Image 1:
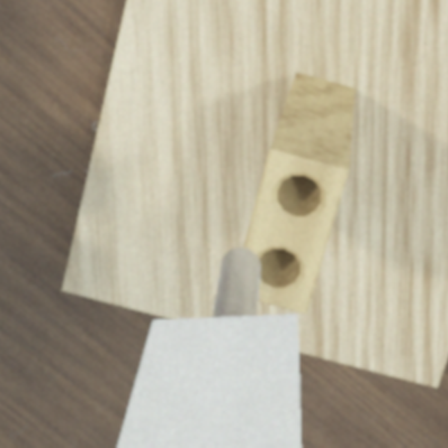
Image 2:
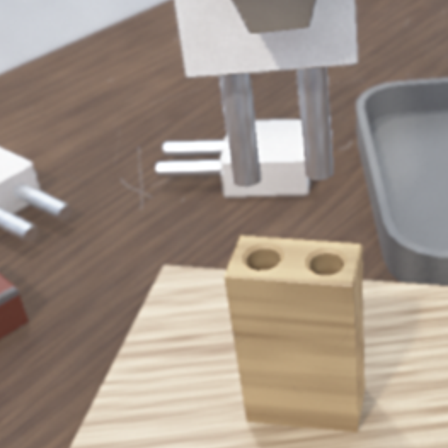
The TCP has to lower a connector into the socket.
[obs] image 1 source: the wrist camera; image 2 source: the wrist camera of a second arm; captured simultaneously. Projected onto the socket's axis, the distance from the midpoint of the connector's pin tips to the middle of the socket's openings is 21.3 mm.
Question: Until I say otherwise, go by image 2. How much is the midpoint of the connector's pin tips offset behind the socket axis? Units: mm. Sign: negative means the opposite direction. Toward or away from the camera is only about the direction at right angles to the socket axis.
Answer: -3.5

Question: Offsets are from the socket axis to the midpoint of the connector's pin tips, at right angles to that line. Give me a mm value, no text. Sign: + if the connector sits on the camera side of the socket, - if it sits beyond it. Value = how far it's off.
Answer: 3.5

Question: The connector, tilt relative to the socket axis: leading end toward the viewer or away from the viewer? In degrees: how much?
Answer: Toward, 6.0°

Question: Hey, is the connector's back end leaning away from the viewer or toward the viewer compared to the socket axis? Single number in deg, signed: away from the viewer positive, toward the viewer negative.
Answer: 6.0

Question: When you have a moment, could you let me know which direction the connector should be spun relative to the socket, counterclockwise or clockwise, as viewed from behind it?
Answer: Clockwise

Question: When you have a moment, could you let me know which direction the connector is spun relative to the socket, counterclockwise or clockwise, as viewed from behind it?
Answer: Counterclockwise

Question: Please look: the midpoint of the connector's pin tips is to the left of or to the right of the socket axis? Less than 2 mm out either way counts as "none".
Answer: none

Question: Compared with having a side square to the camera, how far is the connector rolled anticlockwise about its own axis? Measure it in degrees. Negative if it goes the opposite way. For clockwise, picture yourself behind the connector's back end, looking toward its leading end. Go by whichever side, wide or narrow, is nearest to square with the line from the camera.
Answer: -0.2
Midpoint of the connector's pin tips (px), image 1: x=241, y=311
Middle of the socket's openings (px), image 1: x=288, y=234
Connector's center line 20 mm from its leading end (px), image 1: x=230, y=425
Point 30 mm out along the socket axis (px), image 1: x=260, y=361
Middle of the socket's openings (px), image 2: x=294, y=259
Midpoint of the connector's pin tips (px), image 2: x=283, y=176
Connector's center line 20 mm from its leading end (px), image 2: x=272, y=64
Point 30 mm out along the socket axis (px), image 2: x=282, y=121
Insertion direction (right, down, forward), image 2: [0.01, 0.83, 0.55]
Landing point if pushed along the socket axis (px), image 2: x=292, y=271
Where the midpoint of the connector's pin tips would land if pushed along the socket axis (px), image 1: x=264, y=230

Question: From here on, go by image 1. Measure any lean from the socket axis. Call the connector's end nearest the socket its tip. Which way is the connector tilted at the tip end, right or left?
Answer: Left

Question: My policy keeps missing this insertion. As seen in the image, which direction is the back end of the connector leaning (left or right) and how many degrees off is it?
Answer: Right, 5.7 degrees
